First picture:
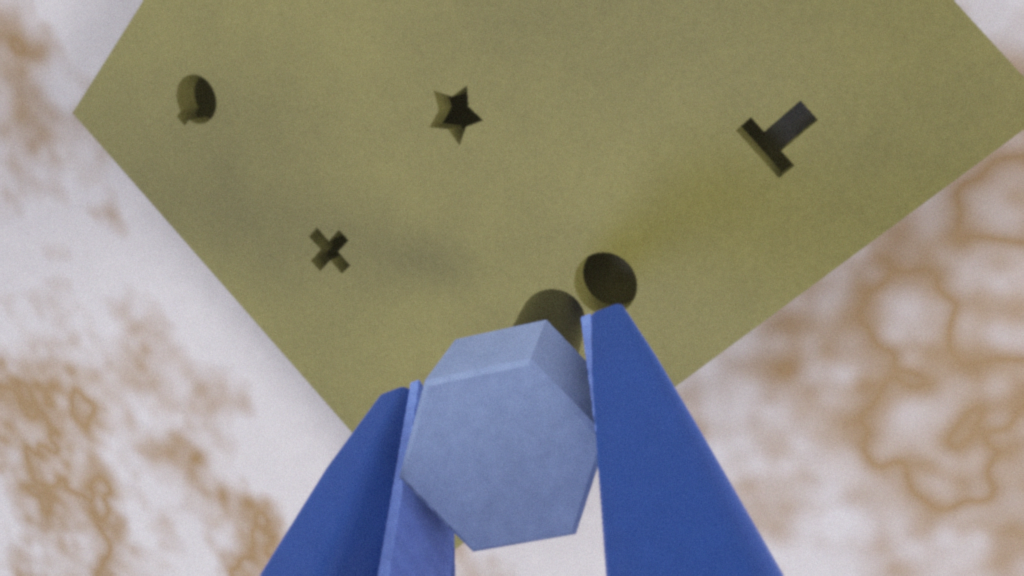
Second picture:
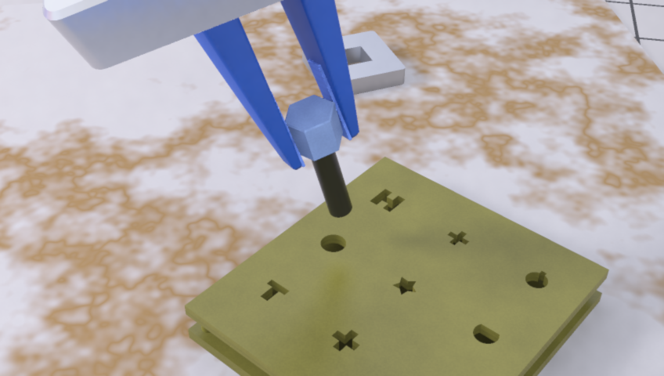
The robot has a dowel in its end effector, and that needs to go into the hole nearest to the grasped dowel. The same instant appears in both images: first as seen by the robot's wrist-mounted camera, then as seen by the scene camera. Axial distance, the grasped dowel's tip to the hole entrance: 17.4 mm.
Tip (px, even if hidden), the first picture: (553, 319)
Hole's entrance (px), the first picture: (605, 283)
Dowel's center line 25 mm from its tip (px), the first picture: (534, 368)
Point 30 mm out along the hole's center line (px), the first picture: (543, 348)
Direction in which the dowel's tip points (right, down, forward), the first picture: [0.13, -0.20, 0.97]
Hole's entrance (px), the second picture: (333, 243)
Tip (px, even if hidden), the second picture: (341, 210)
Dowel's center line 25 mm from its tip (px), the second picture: (327, 167)
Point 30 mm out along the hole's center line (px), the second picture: (333, 186)
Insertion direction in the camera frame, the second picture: [-0.01, 0.77, 0.63]
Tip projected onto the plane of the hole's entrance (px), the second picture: (340, 241)
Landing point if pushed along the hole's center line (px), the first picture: (587, 285)

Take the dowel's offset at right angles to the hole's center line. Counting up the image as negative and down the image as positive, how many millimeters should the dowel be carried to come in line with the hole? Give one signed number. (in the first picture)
-0.6 mm

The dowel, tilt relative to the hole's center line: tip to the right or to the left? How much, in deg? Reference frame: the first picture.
14° left

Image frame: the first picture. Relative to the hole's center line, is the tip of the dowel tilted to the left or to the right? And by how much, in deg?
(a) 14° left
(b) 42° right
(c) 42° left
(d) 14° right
a

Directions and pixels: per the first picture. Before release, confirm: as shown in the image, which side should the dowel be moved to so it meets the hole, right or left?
Right

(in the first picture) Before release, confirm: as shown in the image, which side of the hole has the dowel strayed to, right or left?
Left

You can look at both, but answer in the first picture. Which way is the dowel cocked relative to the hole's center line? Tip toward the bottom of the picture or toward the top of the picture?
Down

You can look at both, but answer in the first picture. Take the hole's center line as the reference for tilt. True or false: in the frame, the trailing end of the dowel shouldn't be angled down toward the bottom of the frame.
False
